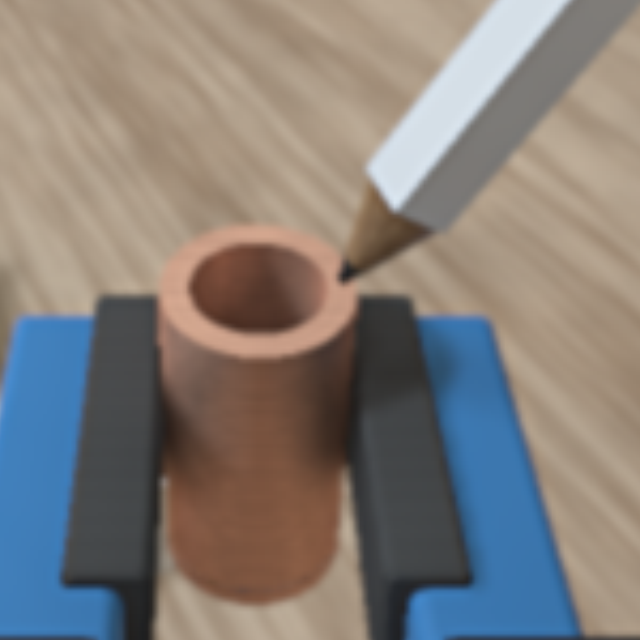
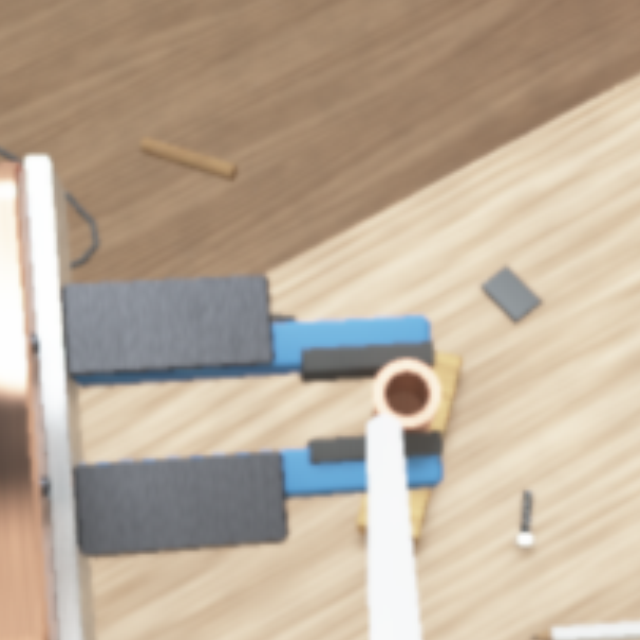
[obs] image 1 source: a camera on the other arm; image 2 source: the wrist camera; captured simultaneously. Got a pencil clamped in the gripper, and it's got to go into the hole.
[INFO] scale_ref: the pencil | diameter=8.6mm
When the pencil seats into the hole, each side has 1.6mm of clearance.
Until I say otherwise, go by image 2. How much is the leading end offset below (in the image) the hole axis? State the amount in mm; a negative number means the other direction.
6.8

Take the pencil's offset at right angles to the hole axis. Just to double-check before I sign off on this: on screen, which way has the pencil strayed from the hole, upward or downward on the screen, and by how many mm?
Downward, 6.8 mm

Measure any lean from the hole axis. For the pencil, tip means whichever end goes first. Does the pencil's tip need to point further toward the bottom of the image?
Yes

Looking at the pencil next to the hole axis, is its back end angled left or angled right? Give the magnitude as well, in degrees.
0.3 deg right
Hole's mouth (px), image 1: [258, 287]
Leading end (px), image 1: [341, 280]
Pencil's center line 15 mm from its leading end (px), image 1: [450, 147]
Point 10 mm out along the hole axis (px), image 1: [260, 192]
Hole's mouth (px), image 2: [406, 393]
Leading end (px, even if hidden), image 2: [383, 416]
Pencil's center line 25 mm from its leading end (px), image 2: [385, 453]
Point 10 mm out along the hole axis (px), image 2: [408, 385]
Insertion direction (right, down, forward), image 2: [0.00, 0.06, 1.00]
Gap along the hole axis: 6.3 mm
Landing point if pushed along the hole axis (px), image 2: [383, 420]
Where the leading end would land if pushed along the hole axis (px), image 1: [337, 340]

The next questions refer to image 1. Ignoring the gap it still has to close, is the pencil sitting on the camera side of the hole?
Yes
